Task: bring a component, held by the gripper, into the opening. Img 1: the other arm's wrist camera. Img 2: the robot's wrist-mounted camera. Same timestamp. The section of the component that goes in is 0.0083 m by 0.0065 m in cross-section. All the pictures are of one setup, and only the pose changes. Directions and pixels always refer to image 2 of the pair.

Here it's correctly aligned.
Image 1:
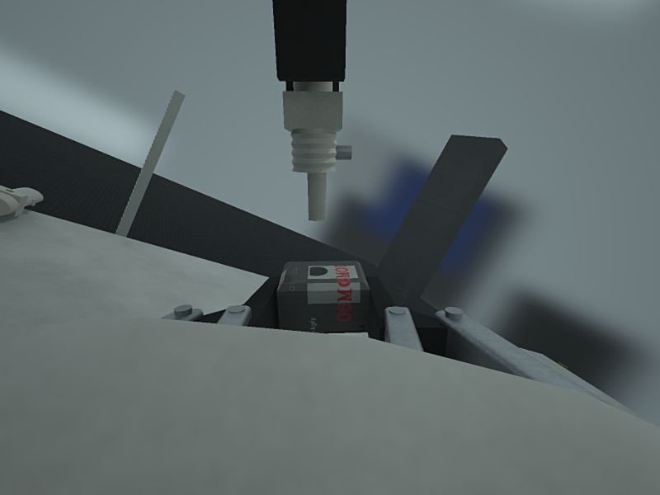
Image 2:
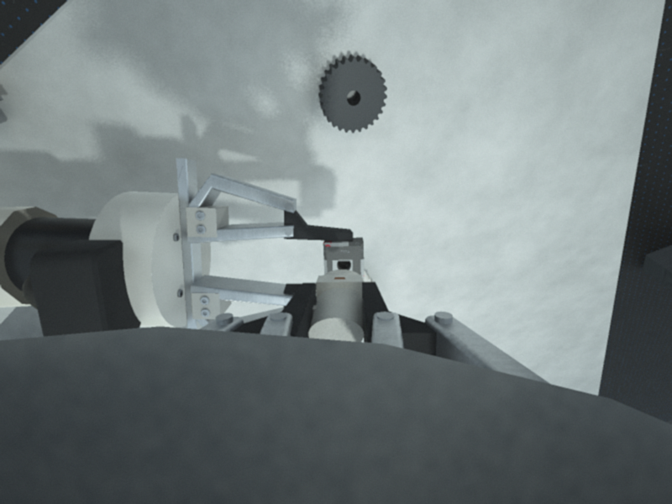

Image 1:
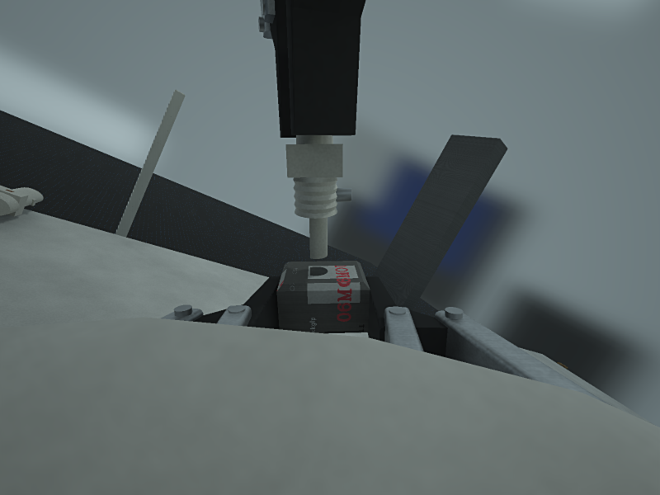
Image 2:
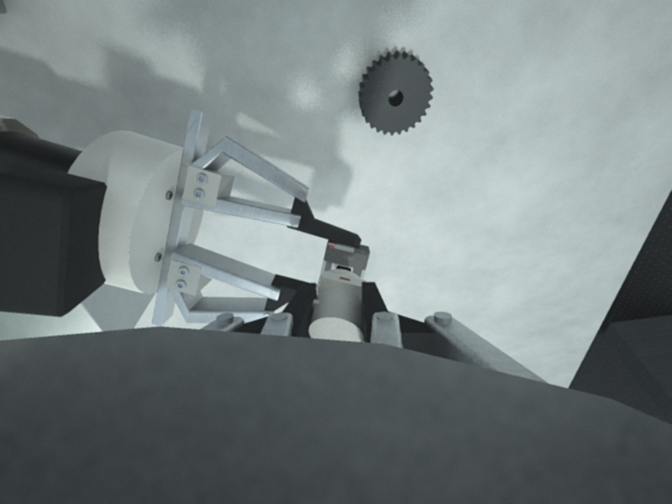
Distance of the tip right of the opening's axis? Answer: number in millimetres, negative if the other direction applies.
0.0
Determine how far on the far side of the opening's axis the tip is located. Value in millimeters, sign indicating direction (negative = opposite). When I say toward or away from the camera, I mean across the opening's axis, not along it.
0.3
